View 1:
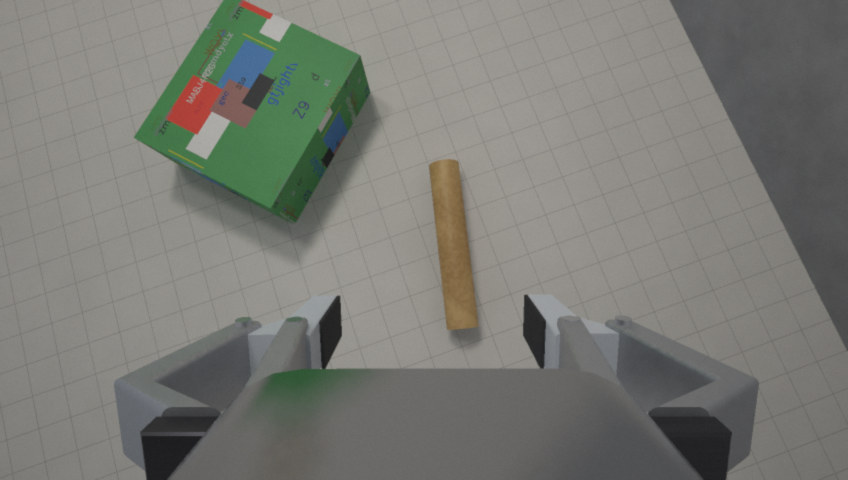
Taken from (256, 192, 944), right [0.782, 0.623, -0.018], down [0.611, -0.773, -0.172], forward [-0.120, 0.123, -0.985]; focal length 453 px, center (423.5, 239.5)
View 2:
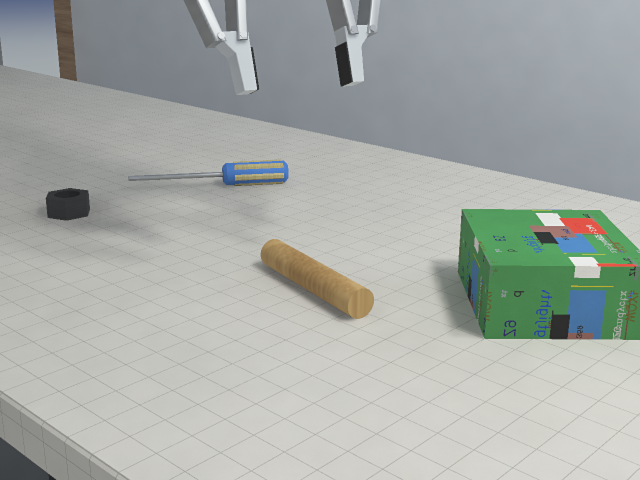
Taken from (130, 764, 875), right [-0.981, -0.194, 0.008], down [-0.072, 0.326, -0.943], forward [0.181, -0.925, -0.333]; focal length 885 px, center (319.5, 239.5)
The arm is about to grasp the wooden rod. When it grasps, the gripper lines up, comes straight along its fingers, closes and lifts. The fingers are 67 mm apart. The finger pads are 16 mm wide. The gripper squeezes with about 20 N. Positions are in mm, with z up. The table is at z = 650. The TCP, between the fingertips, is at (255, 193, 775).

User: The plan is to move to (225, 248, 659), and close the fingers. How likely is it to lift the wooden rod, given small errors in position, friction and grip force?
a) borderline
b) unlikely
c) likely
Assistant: c
